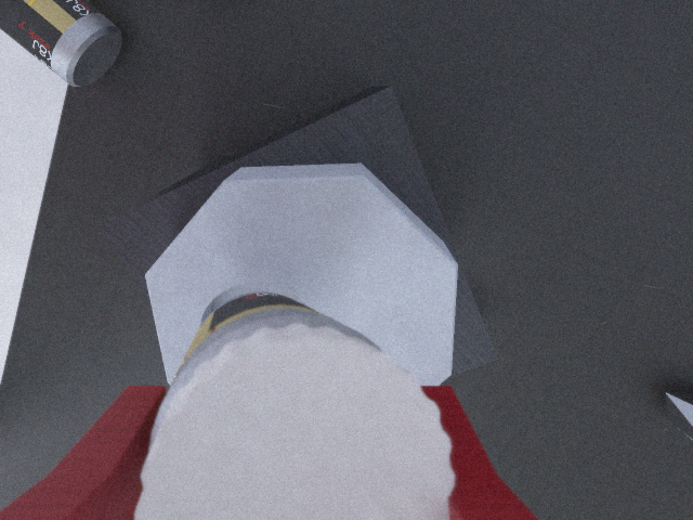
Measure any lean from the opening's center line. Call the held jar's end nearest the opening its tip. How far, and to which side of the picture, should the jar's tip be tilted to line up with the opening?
7° to the right

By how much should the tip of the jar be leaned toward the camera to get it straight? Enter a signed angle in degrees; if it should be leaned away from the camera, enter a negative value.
25°

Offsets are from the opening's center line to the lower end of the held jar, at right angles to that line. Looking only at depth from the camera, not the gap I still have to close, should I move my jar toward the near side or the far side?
Toward the far side.

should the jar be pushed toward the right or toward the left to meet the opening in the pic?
toward the left

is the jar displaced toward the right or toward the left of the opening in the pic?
toward the right

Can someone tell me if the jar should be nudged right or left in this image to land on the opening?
It should be nudged left.
